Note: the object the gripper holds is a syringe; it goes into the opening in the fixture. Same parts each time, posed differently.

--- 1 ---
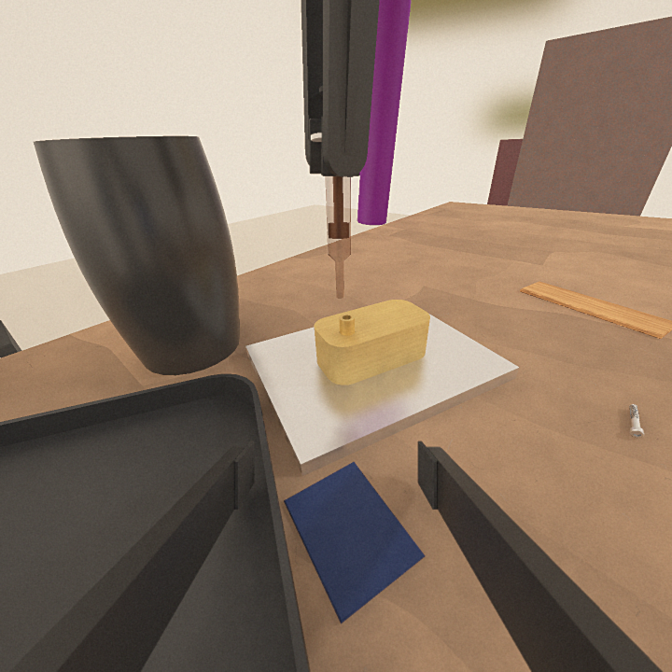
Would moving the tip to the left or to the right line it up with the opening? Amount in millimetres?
Right, 3 mm
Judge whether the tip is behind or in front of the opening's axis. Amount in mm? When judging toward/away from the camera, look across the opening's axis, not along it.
In front, 2 mm
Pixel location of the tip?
(340, 297)
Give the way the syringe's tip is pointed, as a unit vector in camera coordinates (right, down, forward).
[0.02, 0.91, 0.42]

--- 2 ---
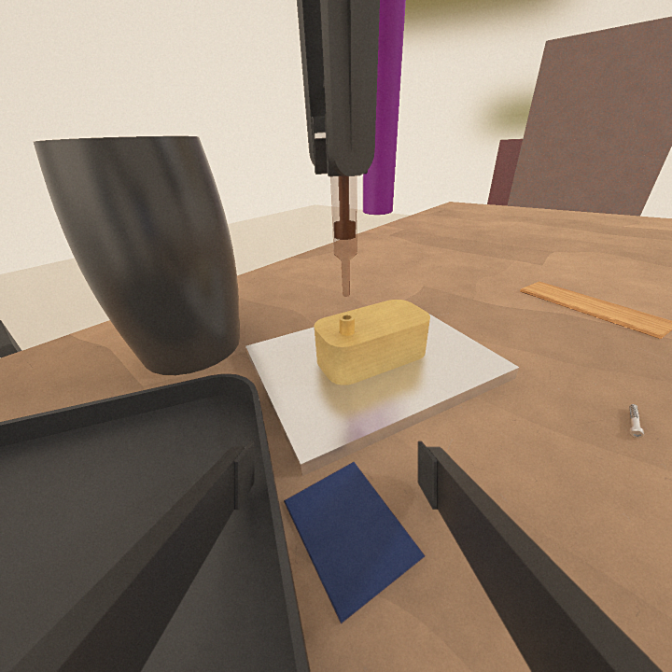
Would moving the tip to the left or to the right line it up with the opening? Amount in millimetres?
0 mm
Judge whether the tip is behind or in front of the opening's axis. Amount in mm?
0 mm
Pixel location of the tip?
(346, 295)
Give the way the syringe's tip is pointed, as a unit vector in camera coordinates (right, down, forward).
[0.04, 0.85, 0.53]
